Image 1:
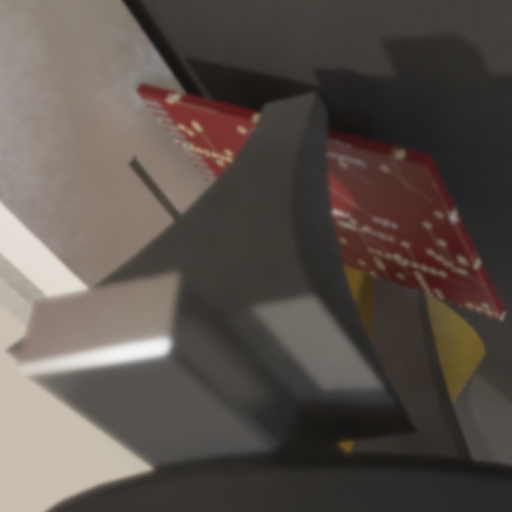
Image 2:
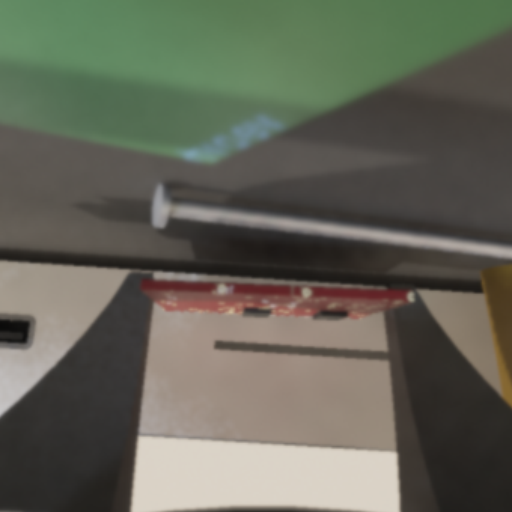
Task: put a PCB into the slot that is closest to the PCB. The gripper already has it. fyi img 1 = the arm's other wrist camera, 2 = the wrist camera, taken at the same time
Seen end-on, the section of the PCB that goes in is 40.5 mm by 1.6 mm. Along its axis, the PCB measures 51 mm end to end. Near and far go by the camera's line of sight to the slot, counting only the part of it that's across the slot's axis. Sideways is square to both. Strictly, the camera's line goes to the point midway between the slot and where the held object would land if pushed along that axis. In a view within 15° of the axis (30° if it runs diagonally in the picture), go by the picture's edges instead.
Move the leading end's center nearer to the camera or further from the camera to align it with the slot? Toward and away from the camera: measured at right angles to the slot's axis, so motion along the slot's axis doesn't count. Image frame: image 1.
further

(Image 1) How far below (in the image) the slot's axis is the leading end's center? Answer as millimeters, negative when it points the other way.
-11

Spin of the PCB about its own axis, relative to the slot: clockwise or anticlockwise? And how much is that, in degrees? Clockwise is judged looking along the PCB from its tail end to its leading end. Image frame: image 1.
1° anticlockwise
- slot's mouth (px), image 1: (188, 229)
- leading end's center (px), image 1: (197, 162)
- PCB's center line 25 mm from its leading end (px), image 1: (316, 199)
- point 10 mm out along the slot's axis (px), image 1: (232, 245)
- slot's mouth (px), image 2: (309, 351)
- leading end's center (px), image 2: (261, 311)
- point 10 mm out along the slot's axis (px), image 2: (315, 350)
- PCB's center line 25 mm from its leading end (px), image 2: (268, 302)
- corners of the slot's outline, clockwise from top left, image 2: (214, 340), (404, 352), (404, 361), (213, 349)
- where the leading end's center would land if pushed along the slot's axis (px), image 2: (261, 312)
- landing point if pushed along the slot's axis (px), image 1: (184, 158)
